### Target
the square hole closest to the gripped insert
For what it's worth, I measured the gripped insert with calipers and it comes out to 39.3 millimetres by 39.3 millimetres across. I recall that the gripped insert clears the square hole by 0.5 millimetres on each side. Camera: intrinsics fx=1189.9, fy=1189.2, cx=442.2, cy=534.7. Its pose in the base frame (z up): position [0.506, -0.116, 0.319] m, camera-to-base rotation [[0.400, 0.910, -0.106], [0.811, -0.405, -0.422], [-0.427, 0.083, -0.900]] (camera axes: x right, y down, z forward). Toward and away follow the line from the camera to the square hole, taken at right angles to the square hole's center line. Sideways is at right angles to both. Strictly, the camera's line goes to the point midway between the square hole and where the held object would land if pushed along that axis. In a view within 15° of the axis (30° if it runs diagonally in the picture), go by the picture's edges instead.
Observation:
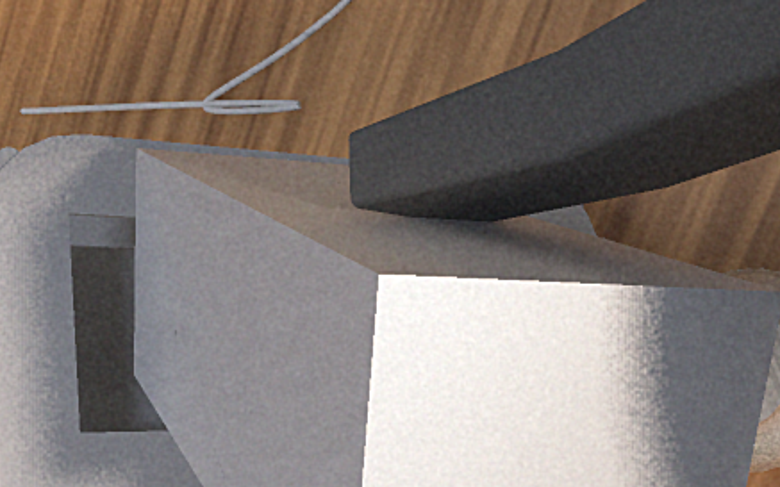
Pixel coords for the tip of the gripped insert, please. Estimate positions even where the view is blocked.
[245, 269]
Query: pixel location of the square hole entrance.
[181, 325]
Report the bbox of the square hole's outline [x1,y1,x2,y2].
[68, 212, 284, 432]
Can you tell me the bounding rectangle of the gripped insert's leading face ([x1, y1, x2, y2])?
[133, 148, 356, 376]
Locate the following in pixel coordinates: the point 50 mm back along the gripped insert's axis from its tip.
[324, 326]
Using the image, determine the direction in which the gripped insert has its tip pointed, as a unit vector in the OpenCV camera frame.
[-0.37, -0.36, 0.86]
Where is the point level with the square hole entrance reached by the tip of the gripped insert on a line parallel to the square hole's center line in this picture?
[216, 282]
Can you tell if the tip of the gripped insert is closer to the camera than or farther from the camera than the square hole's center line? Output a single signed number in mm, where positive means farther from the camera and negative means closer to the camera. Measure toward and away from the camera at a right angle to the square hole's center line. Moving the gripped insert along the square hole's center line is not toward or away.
9.9
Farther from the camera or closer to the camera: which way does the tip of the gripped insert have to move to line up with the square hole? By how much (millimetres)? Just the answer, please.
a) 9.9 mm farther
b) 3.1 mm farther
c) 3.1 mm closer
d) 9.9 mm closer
d
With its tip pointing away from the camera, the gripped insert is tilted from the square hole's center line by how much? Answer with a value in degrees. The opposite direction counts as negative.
12
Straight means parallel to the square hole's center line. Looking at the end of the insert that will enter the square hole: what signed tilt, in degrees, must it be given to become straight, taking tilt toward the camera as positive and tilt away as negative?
12°
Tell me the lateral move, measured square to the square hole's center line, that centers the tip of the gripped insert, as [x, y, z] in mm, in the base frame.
[5.9, -7.5, 5.8]
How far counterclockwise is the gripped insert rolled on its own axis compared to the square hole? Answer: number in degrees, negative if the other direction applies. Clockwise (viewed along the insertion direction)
0
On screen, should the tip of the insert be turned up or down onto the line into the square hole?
down
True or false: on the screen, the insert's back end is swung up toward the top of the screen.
False
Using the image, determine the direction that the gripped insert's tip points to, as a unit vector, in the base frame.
[-0.56, -0.52, -0.64]
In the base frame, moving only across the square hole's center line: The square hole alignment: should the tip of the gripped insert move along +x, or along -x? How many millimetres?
+x, 5.9 mm
